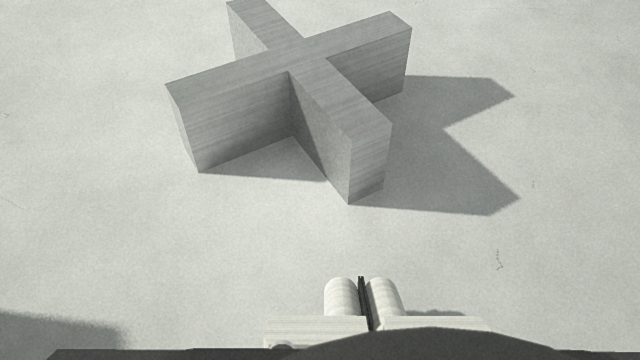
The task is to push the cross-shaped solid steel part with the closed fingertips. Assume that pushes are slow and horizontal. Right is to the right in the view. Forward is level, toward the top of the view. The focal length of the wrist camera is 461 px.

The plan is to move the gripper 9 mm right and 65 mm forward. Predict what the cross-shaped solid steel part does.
It slides, and turns counterclockwise by about 15° (seen from above).

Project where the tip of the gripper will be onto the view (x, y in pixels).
[374, 134]

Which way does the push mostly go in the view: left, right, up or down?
up

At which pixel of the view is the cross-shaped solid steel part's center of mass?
[298, 88]

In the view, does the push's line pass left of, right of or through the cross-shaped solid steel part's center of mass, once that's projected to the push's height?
Right of it

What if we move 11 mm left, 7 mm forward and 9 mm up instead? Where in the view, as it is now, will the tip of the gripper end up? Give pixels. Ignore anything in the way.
[319, 254]

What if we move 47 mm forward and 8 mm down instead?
[351, 183]

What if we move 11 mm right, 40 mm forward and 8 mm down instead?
[382, 198]
